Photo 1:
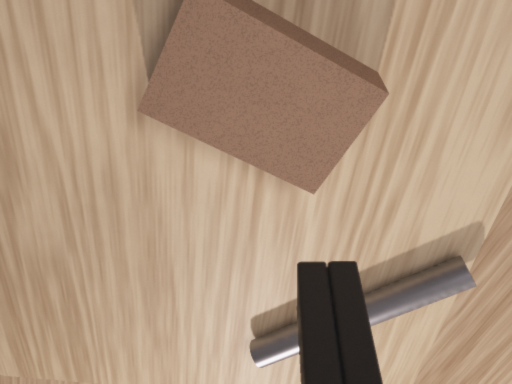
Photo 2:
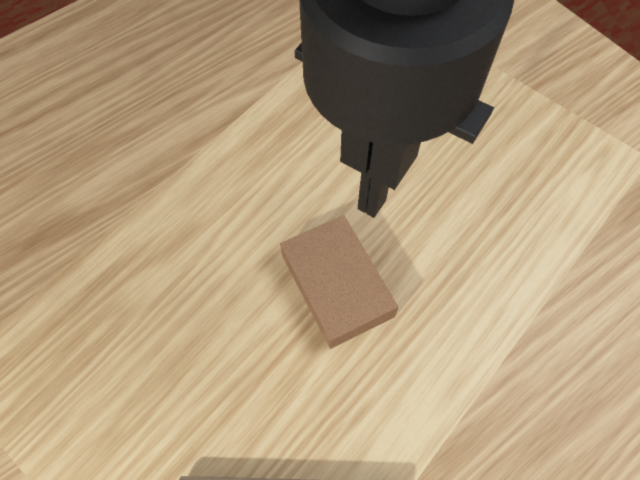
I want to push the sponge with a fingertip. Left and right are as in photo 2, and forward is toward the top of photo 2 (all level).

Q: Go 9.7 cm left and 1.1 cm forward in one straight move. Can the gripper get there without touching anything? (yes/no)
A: yes
